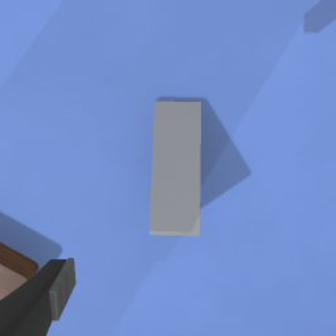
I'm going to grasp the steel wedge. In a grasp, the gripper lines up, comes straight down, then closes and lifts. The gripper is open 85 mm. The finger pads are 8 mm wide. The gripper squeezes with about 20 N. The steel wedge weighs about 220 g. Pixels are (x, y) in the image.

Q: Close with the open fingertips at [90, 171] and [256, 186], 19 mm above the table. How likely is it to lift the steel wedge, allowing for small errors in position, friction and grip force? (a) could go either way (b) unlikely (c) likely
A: c
